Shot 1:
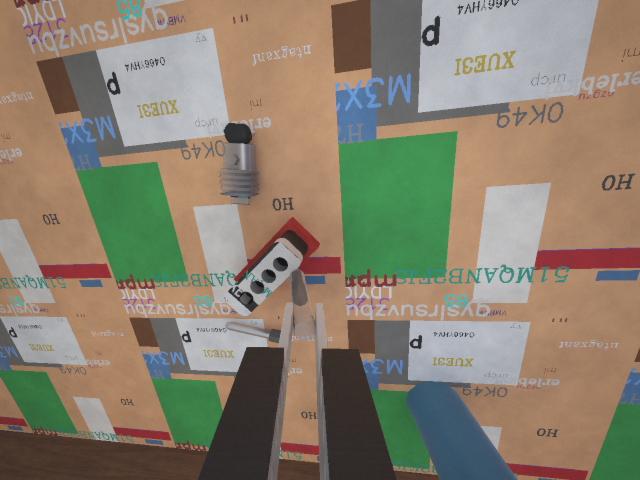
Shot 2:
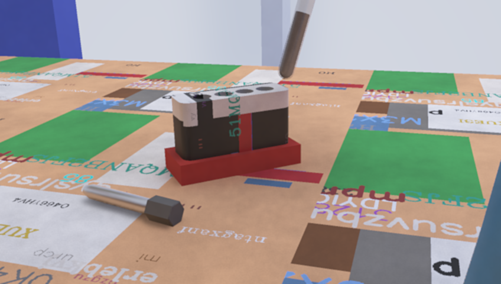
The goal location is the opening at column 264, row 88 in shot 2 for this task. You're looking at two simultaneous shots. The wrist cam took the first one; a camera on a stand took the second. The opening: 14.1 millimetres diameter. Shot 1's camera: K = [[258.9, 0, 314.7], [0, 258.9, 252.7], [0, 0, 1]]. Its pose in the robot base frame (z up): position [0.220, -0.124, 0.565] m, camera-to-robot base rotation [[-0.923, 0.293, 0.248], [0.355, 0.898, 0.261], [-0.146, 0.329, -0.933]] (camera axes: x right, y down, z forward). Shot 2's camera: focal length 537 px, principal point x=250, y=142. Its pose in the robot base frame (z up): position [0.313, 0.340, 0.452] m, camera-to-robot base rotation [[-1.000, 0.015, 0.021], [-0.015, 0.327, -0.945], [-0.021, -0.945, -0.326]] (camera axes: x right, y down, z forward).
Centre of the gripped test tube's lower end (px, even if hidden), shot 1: x=296, y=273
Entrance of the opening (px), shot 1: x=280, y=264
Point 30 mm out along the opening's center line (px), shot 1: x=270, y=278
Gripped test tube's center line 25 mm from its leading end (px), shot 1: x=298, y=284
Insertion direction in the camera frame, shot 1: [0.15, -0.33, 0.93]
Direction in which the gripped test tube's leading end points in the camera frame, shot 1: [-0.12, -0.27, 0.96]
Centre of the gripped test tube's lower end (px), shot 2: x=283, y=78
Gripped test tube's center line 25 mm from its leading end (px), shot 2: x=293, y=46
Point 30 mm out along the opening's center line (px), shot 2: x=264, y=49
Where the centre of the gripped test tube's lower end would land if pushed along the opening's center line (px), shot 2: x=284, y=91
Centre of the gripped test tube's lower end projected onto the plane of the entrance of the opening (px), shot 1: x=298, y=269
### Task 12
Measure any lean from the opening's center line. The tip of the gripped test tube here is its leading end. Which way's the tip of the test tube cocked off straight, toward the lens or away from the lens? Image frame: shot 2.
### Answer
Away
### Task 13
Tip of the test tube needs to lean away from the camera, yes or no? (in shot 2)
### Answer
No
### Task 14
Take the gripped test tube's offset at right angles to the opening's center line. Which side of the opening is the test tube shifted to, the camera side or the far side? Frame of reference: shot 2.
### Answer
The camera side, 9.3 mm.
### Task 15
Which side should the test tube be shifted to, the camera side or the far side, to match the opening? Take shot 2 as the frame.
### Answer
The far side, 9.3 mm.
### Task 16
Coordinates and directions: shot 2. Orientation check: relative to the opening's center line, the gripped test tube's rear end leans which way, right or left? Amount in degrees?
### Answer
16° right
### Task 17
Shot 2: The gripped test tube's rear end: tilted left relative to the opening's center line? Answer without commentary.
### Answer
No
